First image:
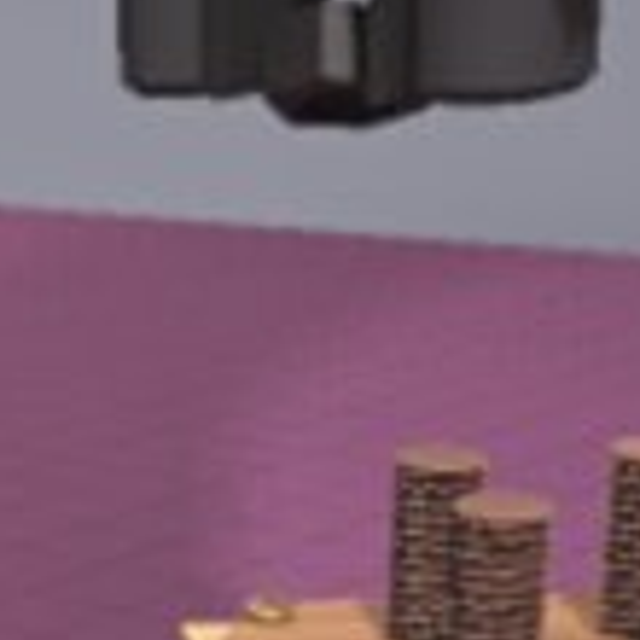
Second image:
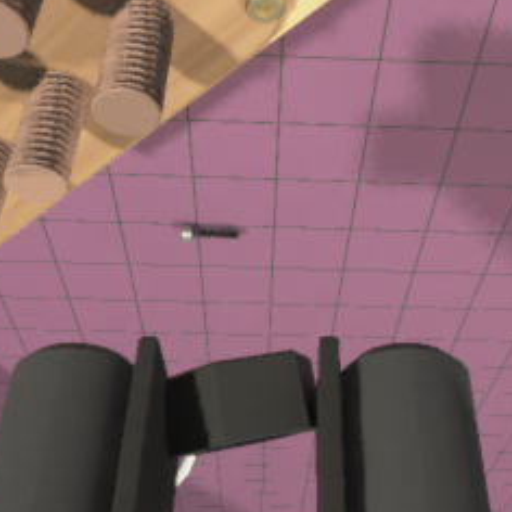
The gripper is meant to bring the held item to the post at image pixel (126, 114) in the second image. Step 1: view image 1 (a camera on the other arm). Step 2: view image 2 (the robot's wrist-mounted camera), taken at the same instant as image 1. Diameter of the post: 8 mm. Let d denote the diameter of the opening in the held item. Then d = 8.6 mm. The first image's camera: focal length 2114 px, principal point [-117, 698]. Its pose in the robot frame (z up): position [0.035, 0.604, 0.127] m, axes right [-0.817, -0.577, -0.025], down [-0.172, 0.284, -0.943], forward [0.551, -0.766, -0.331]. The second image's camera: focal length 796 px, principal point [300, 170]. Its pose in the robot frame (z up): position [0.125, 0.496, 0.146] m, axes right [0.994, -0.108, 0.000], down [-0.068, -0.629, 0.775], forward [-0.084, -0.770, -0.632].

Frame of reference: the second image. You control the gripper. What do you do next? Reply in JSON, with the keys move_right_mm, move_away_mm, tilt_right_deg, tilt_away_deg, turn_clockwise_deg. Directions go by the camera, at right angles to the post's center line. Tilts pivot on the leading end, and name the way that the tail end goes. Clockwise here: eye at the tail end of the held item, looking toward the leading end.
{"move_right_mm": -14.1, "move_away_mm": -2.3, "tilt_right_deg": -14, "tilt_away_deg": -17, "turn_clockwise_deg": 0}
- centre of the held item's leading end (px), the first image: [345, 106]
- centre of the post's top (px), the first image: [441, 455]
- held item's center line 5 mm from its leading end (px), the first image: [347, 49]
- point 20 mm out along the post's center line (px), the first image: [456, 215]
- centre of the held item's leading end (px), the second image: [237, 367]
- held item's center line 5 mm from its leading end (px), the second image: [246, 422]
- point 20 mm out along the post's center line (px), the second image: [97, 267]
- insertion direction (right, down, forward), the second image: [0.00, -0.77, 0.63]
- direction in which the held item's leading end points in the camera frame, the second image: [-0.19, -0.92, 0.34]
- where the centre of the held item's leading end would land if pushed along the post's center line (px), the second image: [249, 143]
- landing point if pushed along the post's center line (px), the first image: [331, 426]
